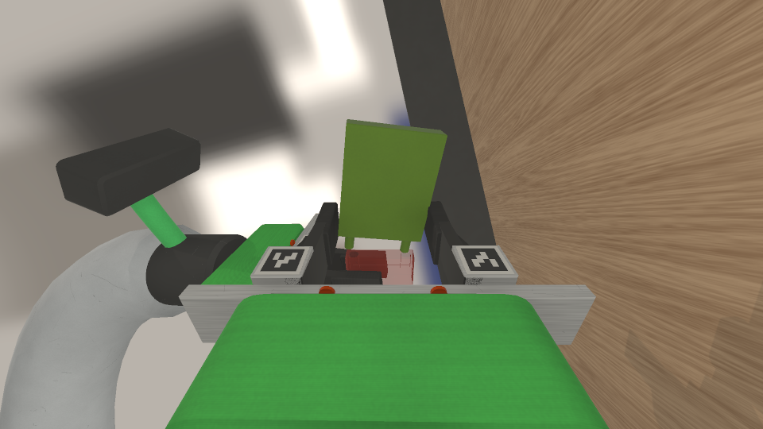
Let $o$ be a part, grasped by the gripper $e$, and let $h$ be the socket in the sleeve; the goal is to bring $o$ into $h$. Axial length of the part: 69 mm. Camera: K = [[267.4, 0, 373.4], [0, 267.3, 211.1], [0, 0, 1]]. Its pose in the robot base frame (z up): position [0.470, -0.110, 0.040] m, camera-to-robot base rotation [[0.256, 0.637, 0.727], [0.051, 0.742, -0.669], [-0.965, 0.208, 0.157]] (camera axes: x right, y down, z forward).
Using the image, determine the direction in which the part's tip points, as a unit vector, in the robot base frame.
[0.87, 0.33, 0.38]
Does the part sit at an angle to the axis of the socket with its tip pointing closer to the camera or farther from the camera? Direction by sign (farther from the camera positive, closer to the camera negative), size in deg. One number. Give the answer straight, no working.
0
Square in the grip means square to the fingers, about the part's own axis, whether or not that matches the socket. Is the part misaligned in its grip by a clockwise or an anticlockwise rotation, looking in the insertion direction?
Anticlockwise
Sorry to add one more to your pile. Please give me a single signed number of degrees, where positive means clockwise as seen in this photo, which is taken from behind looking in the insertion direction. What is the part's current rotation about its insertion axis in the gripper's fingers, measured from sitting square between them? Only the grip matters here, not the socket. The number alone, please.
-5
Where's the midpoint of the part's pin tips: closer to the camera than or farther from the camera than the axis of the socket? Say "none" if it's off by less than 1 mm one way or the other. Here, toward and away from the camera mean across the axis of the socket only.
Closer
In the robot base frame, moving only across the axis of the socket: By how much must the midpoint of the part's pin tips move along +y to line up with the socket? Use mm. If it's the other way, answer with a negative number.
-7.4
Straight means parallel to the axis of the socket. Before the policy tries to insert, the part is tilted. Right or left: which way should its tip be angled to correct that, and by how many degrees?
Right, 8 degrees
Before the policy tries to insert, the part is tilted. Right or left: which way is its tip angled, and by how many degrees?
Left, 8 degrees
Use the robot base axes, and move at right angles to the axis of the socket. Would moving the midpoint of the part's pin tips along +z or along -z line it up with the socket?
-z
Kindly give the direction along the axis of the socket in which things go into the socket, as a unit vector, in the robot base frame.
[0.91, 0.34, 0.24]
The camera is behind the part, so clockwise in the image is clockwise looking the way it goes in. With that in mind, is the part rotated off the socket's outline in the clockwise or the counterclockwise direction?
It's rotated off in the counterclockwise direction.
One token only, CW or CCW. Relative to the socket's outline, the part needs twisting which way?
CW
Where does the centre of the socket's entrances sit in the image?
(379, 254)
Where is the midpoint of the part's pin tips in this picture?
(376, 249)
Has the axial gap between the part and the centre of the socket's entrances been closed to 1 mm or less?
No
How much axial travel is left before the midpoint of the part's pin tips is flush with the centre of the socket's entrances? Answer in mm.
9.6 mm
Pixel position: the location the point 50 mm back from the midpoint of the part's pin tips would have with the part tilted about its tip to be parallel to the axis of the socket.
(375, 165)
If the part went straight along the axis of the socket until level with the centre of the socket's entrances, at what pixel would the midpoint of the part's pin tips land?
(377, 262)
